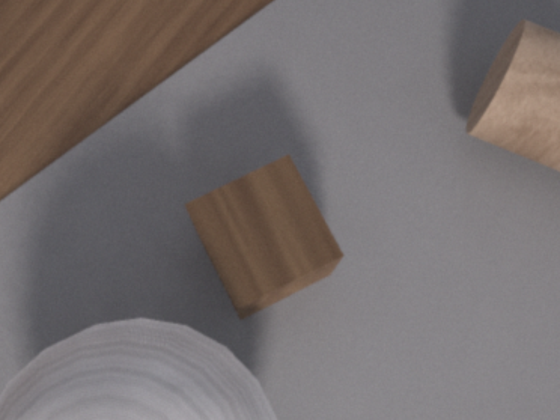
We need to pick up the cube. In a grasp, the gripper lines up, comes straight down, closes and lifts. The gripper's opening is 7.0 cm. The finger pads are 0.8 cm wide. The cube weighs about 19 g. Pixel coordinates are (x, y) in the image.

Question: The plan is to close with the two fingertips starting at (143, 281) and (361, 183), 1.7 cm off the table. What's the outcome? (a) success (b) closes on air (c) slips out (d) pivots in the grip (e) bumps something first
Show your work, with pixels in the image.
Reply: Way in: clear.
The fingers overlap it by 1.5 cm from their tips.
Width at the pads: 3.1 cm
Once gripped, the pads press on it head-on.
Weight: about 19 g
Center of mass: (263, 242), 0.4 cm horizontally from the middle of where it's gripped
The pads can hold that.
Answer: a
